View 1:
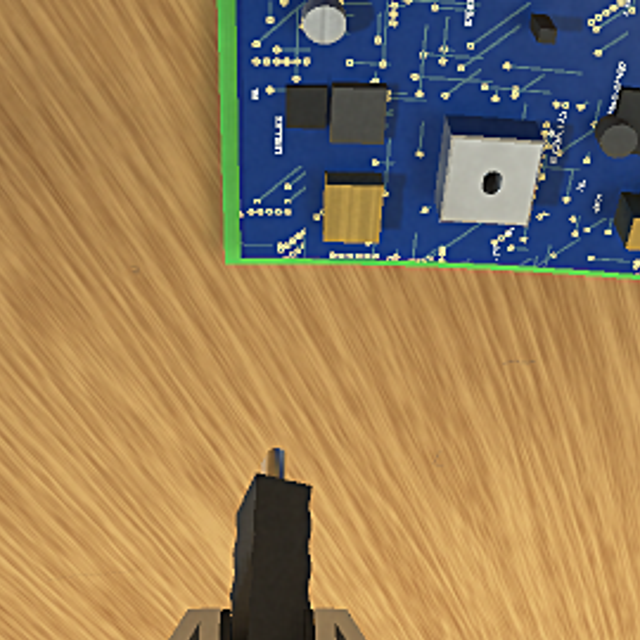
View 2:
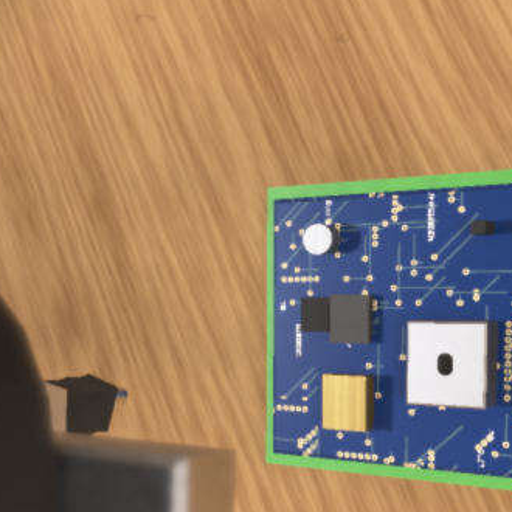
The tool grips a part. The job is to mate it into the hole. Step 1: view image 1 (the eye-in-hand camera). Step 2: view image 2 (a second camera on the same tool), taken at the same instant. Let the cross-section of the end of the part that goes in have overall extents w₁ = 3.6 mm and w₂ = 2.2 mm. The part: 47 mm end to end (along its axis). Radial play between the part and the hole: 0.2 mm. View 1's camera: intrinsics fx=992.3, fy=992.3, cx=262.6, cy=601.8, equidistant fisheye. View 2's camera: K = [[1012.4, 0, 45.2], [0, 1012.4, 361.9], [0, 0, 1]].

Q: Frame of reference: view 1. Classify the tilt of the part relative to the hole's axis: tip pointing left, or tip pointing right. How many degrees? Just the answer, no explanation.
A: 2° right
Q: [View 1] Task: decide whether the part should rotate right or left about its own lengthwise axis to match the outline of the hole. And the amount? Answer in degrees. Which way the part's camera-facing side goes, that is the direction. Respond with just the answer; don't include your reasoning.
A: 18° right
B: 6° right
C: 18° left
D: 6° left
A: C
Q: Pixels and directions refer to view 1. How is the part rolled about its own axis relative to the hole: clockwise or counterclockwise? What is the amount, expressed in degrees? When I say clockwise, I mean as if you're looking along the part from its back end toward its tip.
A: 18° clockwise
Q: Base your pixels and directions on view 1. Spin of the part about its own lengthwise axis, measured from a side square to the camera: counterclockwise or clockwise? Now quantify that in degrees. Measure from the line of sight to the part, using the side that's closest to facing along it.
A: Unclear from this view: probably between 28° clockwise and 0°. I'd look again from closer, or from another side.
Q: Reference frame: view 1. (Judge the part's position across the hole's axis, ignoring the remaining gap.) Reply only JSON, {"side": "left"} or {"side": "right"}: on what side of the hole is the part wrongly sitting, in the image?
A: {"side": "left"}
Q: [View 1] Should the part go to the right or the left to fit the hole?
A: It should go to the right.
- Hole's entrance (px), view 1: (492, 183)
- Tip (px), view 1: (274, 458)
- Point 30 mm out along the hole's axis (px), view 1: (532, 308)
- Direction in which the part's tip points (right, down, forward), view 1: [0.03, -0.83, 0.56]
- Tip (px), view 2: (121, 398)
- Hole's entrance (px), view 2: (445, 364)
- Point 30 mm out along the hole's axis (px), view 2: (381, 378)
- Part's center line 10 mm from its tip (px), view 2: (81, 405)
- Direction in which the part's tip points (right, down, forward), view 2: [0.66, -0.08, 0.75]
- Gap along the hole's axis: 53.7 mm
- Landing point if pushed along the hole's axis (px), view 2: (278, 372)
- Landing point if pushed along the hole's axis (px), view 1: (271, 192)
